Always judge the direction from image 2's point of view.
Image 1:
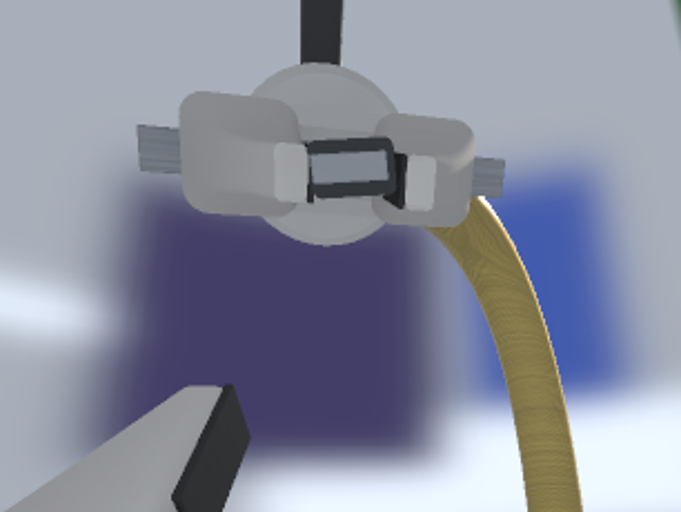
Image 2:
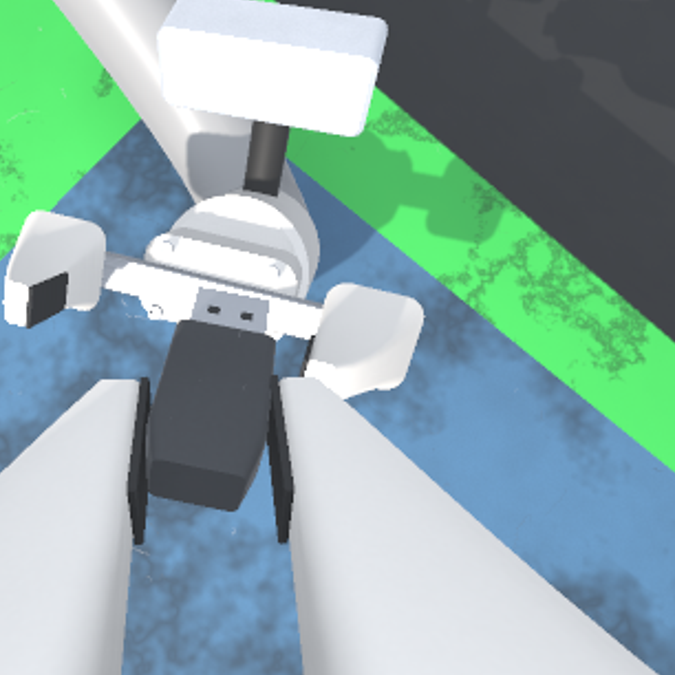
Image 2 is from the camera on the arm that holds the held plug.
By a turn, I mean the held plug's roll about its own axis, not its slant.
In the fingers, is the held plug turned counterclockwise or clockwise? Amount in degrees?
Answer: Clockwise, 8 degrees
